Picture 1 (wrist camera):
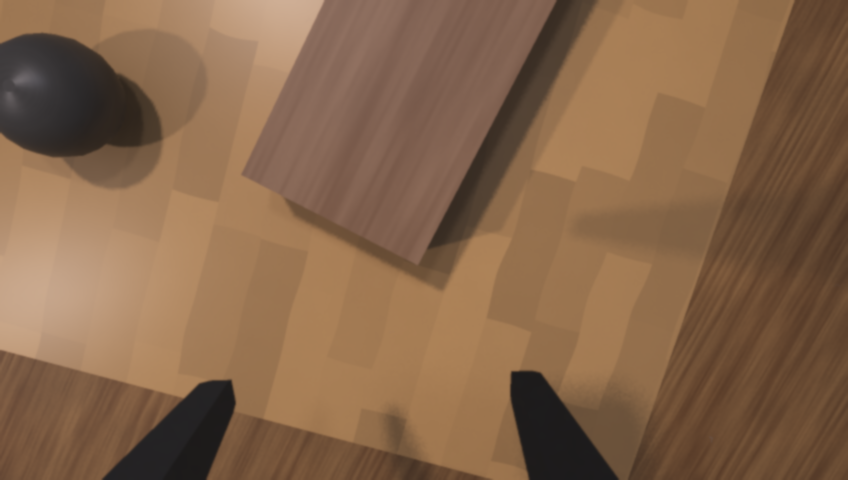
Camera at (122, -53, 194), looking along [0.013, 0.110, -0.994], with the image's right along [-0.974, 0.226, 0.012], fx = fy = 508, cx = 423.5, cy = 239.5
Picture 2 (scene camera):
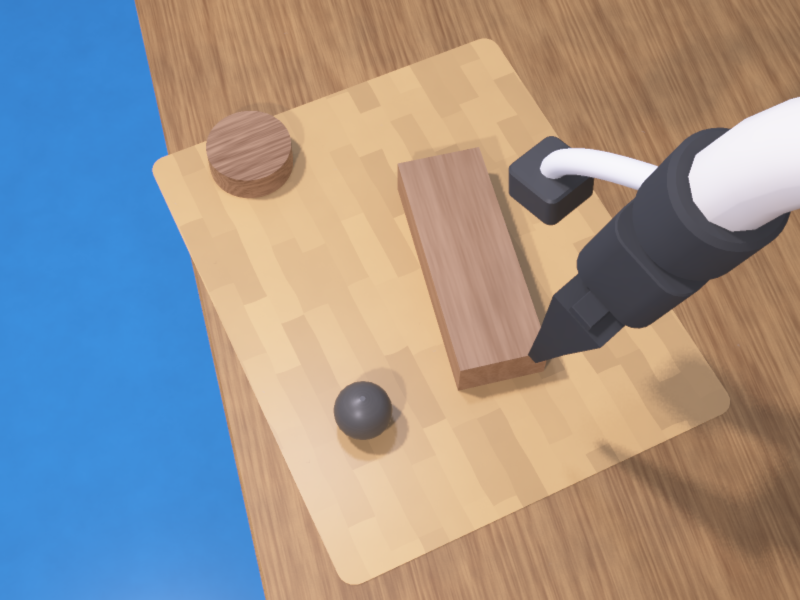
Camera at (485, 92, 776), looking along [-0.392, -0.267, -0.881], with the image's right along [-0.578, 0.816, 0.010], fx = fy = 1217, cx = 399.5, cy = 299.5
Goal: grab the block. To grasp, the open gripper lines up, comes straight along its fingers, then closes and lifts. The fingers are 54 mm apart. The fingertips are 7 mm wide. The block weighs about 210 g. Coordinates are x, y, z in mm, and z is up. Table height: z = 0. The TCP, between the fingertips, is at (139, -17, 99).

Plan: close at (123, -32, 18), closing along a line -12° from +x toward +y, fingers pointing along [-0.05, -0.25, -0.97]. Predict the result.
It slips out as the fingers close.
